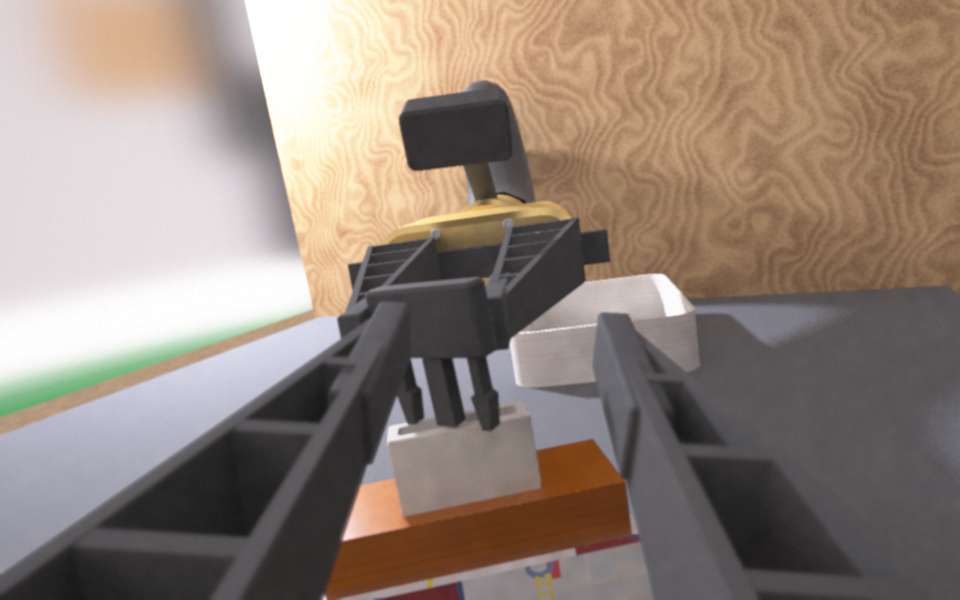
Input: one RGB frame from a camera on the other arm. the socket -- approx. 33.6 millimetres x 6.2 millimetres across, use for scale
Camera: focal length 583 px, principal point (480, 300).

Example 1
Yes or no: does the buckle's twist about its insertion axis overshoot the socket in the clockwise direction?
Yes
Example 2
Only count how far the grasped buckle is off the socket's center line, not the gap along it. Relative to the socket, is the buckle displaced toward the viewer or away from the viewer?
Toward the viewer
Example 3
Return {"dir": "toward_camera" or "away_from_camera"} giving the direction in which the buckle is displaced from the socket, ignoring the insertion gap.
{"dir": "toward_camera"}
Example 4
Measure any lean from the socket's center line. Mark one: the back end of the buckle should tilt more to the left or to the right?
right
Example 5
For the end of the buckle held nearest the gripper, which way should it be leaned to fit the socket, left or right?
right
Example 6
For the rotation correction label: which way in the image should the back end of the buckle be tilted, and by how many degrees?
Right, 2°
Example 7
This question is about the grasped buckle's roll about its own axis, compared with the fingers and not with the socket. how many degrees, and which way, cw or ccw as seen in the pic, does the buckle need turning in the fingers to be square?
27° ccw
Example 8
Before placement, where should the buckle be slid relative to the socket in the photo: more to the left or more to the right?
It should be slid more to the right.
